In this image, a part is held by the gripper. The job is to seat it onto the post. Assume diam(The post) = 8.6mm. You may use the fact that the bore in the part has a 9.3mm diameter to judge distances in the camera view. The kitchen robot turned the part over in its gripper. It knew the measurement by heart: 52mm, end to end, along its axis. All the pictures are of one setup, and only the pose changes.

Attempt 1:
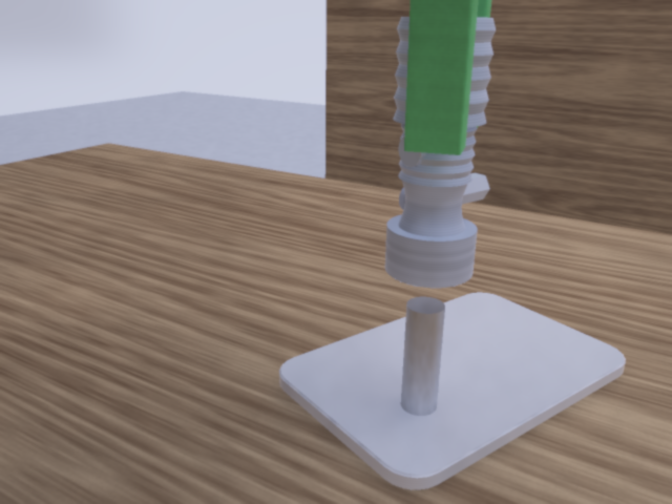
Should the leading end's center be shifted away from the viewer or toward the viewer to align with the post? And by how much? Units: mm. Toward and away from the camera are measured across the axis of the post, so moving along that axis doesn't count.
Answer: 0.0 mm

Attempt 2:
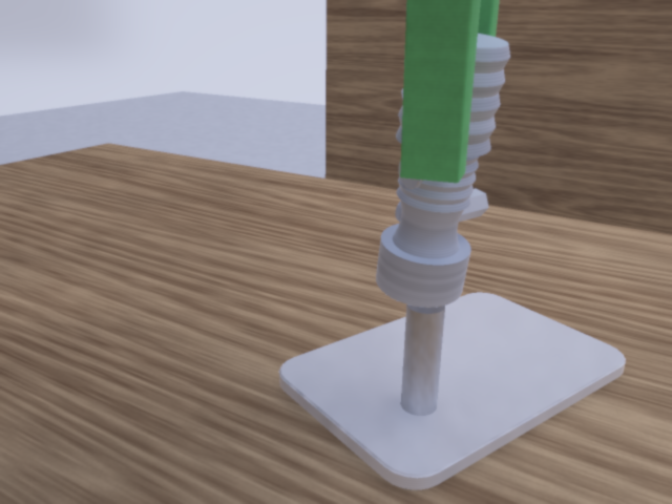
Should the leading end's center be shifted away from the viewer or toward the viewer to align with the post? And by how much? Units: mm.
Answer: 1.1 mm away

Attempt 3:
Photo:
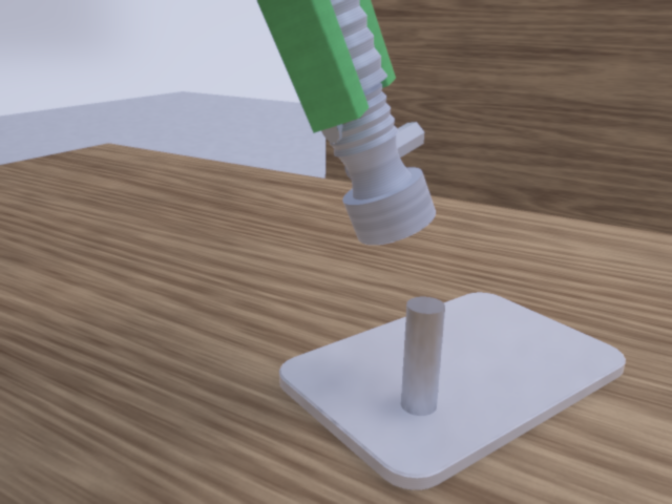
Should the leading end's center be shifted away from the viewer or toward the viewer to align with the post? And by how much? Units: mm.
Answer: 10.4 mm toward

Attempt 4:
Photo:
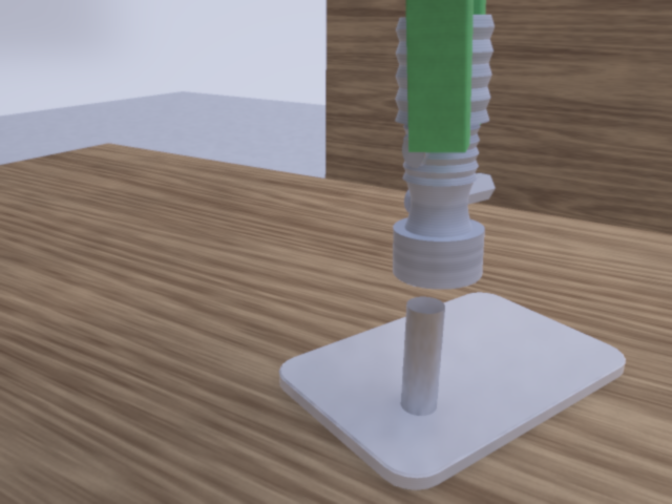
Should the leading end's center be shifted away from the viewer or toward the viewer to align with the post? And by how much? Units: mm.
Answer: 1.4 mm away

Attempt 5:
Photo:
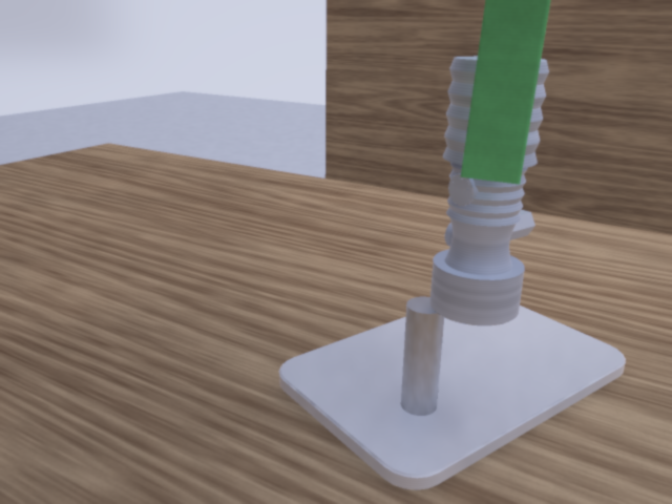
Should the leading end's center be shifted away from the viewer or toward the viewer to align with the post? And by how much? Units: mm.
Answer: 0.9 mm away

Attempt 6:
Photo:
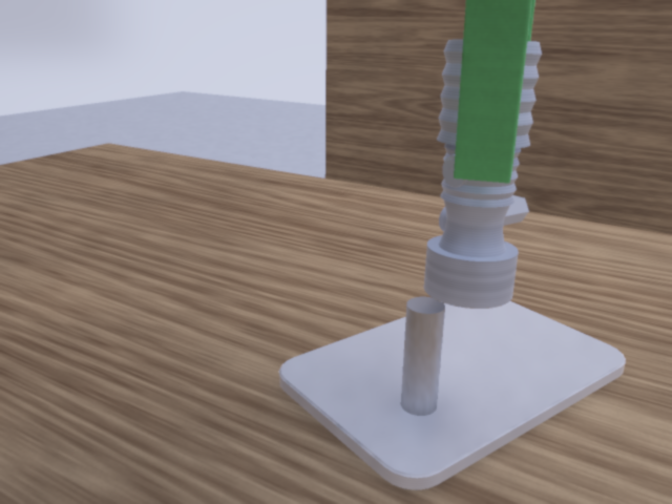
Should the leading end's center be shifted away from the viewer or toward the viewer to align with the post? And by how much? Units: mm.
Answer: 0.3 mm away

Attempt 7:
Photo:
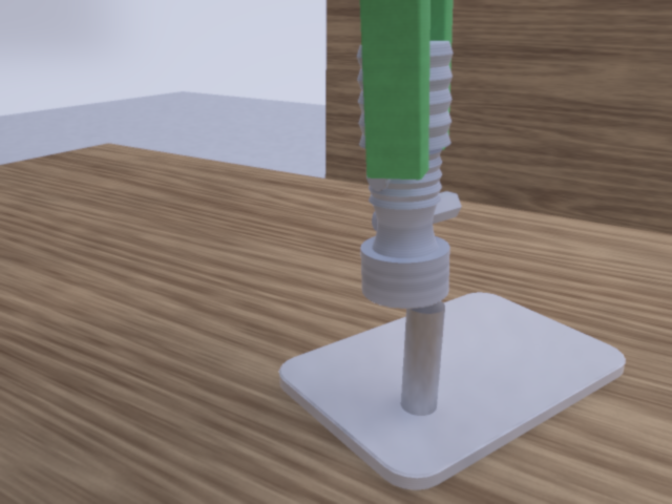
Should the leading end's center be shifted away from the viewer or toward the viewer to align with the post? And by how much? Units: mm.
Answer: 1.1 mm away

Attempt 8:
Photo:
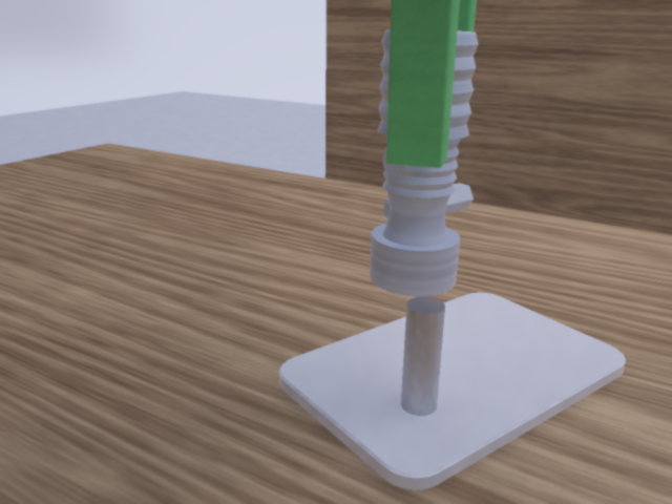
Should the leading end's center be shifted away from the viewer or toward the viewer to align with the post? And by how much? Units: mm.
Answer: 0.7 mm toward
